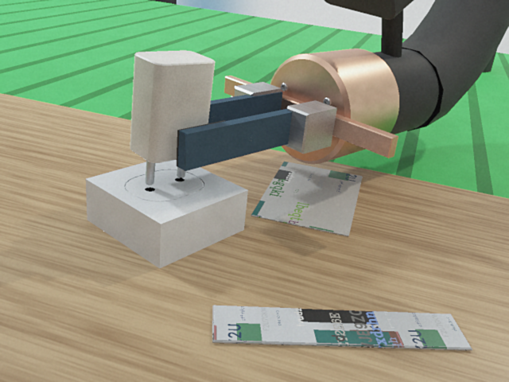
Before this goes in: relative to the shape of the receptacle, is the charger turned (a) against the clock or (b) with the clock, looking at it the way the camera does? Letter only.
b

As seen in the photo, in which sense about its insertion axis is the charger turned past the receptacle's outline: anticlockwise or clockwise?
clockwise

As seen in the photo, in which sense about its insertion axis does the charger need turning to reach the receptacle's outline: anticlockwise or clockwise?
anticlockwise

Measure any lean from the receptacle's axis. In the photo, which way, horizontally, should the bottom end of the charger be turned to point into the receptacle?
Right
